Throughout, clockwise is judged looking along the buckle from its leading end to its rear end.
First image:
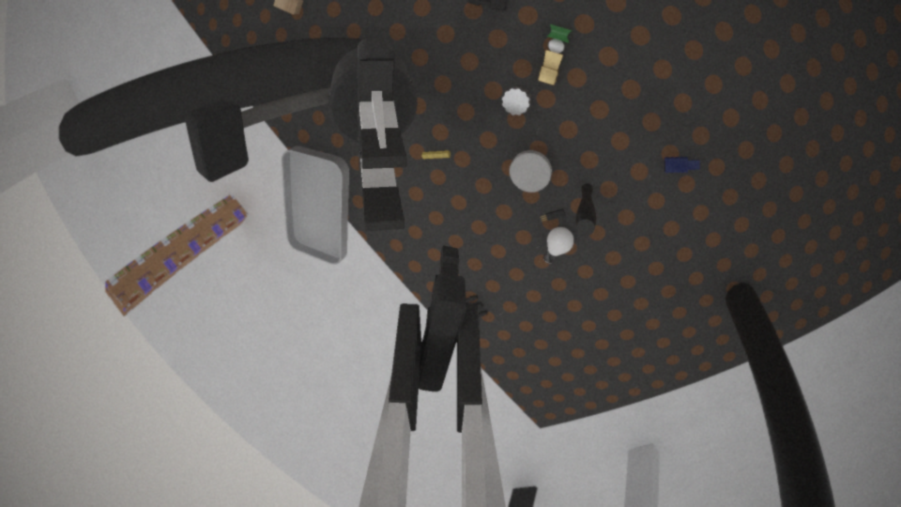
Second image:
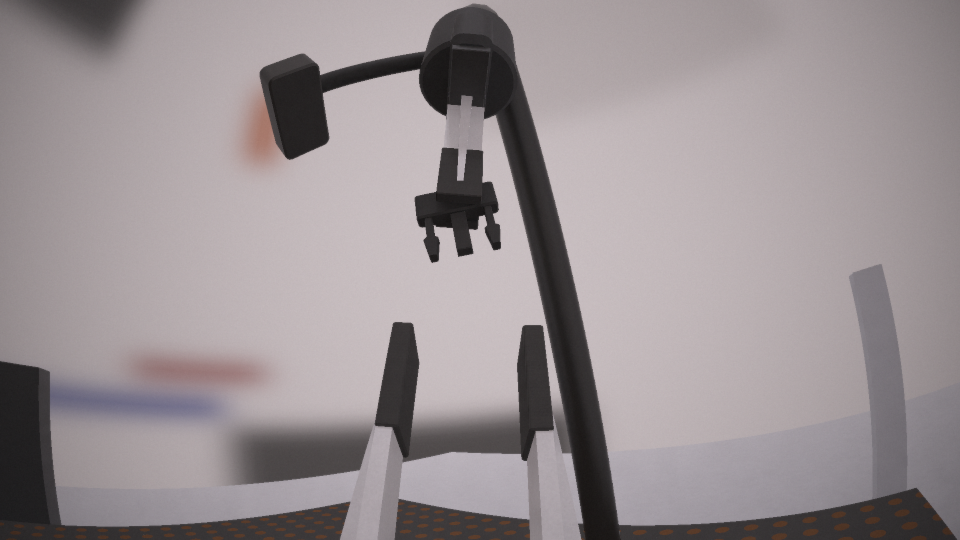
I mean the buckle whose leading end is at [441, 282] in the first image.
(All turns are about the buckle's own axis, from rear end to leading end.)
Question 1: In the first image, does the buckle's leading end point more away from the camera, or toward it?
Away

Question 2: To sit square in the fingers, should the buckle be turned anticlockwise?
No

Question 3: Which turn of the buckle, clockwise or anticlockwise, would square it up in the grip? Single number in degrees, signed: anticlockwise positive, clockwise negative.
-10.9
